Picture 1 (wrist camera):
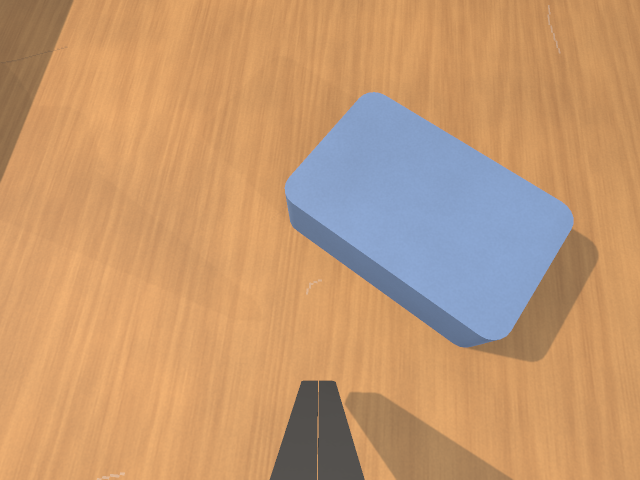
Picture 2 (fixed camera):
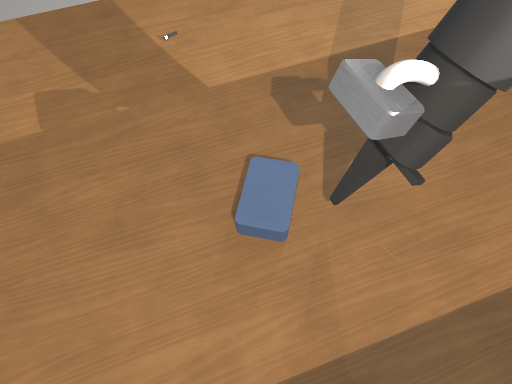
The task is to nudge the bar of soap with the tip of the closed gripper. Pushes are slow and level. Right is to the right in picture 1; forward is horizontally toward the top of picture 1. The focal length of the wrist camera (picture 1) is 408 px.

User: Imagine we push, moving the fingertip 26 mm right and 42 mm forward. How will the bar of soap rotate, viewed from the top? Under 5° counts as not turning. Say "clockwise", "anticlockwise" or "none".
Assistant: none

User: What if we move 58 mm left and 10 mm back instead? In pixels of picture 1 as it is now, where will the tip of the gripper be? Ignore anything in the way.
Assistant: (115, 422)
